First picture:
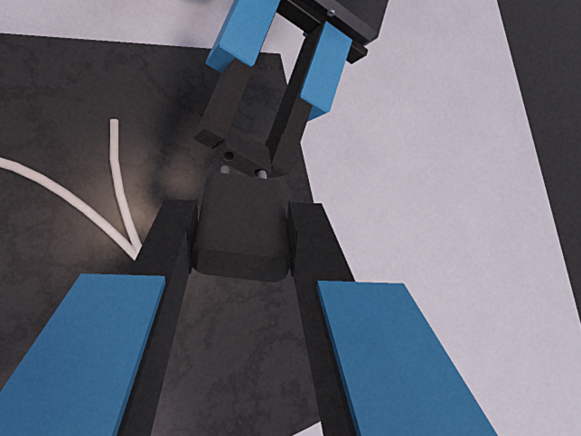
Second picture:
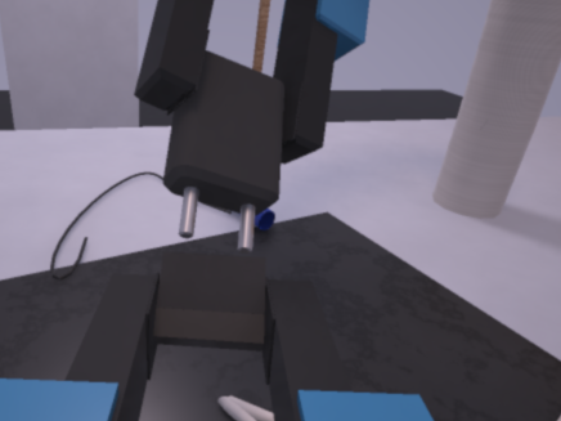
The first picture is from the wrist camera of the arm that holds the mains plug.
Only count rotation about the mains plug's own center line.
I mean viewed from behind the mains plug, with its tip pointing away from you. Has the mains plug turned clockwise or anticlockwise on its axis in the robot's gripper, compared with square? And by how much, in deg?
Clockwise, 7°
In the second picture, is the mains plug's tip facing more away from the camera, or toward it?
Toward
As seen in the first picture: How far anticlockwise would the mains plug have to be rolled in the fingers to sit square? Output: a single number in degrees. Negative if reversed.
+7
